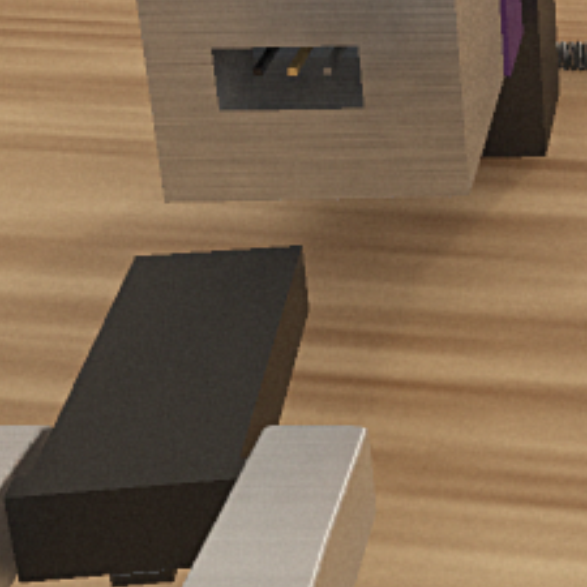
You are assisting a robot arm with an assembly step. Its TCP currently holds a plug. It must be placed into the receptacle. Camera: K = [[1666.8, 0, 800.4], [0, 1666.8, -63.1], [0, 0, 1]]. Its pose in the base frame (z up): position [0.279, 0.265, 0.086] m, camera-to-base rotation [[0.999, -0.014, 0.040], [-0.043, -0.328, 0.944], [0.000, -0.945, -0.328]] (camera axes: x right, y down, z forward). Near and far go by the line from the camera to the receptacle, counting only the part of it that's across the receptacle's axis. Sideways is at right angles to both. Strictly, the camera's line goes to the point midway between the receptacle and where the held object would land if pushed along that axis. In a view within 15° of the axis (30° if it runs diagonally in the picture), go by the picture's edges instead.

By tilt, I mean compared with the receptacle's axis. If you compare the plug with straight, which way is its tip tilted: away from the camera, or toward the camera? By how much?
Away from the camera, 3 degrees
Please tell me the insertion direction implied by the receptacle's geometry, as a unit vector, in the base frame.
[-0.01, 1.00, 0.00]
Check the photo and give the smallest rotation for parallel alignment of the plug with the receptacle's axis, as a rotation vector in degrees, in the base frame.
[0, 0, -5]
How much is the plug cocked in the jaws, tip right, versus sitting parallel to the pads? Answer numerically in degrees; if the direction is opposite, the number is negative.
-8
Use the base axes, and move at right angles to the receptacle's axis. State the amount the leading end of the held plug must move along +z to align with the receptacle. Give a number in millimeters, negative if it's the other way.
6.9
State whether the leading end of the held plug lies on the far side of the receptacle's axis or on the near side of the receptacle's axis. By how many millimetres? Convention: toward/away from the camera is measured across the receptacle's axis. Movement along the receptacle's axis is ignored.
6.0 mm to the far side
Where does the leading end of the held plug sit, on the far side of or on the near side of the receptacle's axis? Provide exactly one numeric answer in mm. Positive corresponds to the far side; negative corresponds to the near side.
6.0
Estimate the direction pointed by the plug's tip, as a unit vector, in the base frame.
[-0.09, 1.00, -0.01]
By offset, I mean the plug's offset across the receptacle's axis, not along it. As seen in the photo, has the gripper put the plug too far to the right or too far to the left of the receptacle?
It has put it too far to the right.
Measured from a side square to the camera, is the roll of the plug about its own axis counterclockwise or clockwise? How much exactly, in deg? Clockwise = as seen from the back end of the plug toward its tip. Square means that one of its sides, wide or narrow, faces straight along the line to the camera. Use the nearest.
23 degrees counterclockwise
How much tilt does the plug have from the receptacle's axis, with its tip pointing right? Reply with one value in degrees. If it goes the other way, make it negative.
-4
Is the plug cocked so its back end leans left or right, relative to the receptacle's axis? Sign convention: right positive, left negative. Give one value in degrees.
4
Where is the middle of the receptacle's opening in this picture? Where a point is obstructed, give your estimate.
[288, 78]
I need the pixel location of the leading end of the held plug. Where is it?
[224, 281]
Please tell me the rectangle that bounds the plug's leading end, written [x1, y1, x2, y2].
[136, 243, 309, 318]
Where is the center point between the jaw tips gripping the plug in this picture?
[165, 460]
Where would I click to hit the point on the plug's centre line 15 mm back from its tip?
[181, 396]
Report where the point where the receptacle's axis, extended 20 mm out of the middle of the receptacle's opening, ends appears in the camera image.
[223, 187]
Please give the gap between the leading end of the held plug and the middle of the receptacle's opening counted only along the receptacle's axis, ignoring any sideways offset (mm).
21.7
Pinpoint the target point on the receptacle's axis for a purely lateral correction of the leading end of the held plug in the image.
[217, 198]
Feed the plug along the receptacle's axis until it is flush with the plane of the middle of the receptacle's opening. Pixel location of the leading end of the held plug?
[293, 151]
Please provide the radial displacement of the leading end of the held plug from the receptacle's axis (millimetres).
6.9
